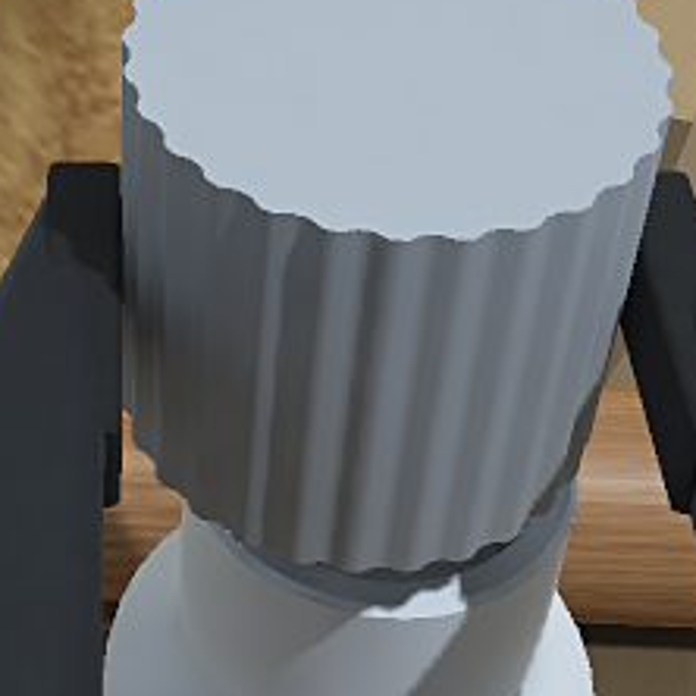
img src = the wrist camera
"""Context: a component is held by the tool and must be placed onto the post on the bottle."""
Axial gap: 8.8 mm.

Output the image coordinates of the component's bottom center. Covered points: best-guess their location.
(354, 381)
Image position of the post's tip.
(381, 452)
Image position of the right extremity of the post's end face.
(571, 482)
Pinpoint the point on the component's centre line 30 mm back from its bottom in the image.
(394, 61)
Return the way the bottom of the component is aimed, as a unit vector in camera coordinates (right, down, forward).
[-0.02, 0.75, 0.66]
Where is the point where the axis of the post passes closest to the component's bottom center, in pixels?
(393, 373)
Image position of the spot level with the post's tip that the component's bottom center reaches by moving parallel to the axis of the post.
(343, 460)
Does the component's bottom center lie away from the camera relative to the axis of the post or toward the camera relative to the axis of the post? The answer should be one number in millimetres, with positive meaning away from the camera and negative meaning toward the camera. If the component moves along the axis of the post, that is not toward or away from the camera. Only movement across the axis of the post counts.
-1.4
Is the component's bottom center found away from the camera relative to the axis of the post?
no
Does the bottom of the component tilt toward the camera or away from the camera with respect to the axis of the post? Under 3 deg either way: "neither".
neither
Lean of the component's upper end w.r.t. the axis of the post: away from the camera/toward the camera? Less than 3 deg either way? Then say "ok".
ok
